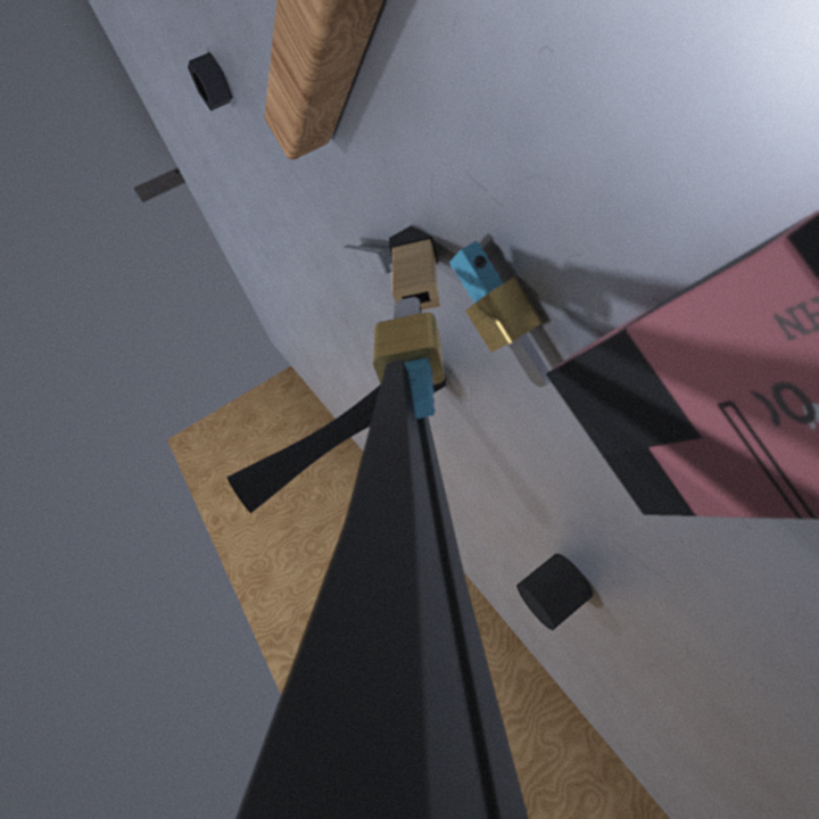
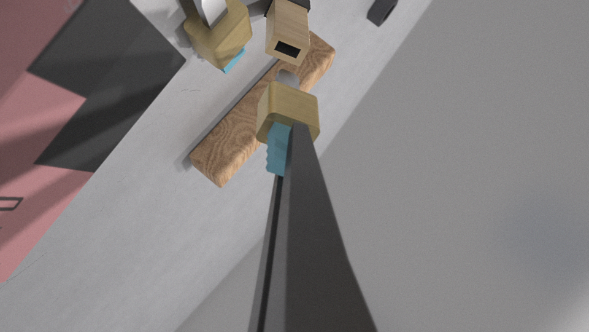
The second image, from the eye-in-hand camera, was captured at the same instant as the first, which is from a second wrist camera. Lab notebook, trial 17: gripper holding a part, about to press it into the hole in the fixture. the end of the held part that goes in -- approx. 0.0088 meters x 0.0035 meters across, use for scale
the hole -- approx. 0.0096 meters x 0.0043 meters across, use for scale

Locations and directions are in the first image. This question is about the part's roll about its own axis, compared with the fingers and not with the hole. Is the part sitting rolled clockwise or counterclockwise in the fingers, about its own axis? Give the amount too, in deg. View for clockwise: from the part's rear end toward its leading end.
8° clockwise
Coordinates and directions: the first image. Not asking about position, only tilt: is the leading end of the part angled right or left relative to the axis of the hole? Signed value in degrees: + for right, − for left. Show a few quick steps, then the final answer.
Leading end at [407, 301]
30 mm back along its center line: [408, 356]
If it were straight, that would be at [409, 356]
The difference has a component of 0.2 px left
At about 3.24 px/mm, that's 0.2 / 3.24 = 0.1 mm
Its rear end leans asin(0.1 / 30) = 0° that way
Final answer: 0
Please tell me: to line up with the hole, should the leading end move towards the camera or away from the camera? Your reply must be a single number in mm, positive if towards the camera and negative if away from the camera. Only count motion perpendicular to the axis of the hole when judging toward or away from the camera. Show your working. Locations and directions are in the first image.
The first image: leading end at [407, 301], hole at [416, 299]
The second image: leading end at [287, 73], hole at [287, 49]
Let g be the gap along the axis, d the offset away from the first image's camera, and s the offset to the right in the first image
s ≈ -3.2 mm
In the first image it looks 0.5 mm out along the axis: 0.56 g + 0.83 d + 0.01 s = 0.5
In the second image it looks 9.1 mm out along the axis: 0.52 g - 0.68 d - 0.52 s = 9.1
Solving: g = 8.0 mm, d = -4.8 mm
Final answer: -4.8
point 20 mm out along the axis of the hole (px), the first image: [418, 332]
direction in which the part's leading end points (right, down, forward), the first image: [-0.02, -0.71, 0.71]
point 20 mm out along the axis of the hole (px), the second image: [288, 78]
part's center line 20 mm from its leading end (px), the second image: [287, 104]
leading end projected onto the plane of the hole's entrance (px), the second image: [287, 61]
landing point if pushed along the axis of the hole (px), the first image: [407, 288]
